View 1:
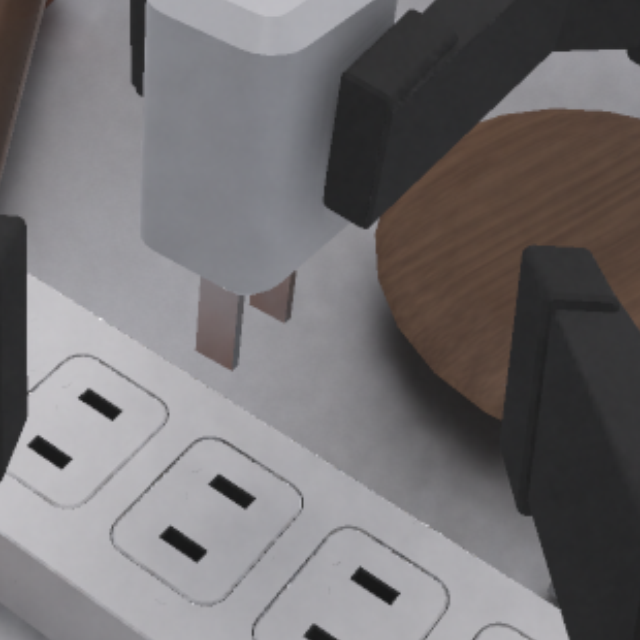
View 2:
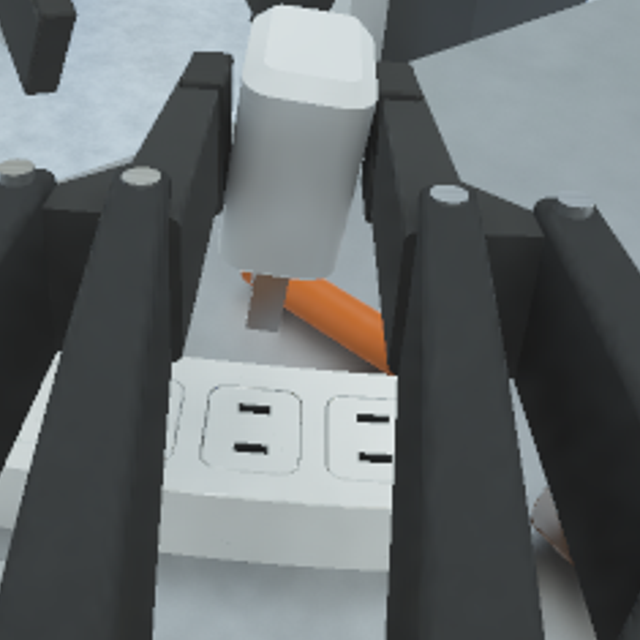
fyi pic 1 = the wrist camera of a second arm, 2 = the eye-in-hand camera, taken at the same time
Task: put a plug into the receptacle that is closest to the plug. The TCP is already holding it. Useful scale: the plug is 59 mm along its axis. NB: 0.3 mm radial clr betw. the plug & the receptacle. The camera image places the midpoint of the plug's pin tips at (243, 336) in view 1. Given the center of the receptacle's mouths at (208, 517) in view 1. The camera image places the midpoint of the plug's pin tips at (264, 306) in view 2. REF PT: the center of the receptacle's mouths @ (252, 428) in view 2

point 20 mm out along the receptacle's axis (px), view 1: (214, 443)
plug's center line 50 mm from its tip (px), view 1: (272, 29)
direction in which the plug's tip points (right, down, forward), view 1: [-0.08, 0.75, 0.66]
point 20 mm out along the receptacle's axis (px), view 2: (258, 364)
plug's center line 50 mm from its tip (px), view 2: (305, 89)
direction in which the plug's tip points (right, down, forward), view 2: [-0.16, 0.85, 0.51]
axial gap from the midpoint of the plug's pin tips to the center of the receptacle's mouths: 40 mm
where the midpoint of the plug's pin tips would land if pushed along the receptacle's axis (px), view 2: (250, 444)
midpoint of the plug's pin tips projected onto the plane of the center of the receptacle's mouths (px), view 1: (228, 496)
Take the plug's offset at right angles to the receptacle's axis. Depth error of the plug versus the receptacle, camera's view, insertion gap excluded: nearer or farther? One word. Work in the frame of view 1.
farther
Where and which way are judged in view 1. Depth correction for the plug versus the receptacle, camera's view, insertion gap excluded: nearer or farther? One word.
nearer
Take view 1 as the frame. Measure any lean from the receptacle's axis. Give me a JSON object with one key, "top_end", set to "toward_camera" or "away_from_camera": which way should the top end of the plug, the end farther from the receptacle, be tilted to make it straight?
{"top_end": "toward_camera"}
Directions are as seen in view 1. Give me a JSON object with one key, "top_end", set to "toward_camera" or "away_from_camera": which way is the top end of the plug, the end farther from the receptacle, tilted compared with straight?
{"top_end": "away_from_camera"}
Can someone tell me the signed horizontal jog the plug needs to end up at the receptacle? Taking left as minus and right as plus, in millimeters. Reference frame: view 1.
-3 mm
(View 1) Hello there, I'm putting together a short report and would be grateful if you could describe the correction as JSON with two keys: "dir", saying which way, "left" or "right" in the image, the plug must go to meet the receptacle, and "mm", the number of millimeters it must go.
{"dir": "left", "mm": 3}
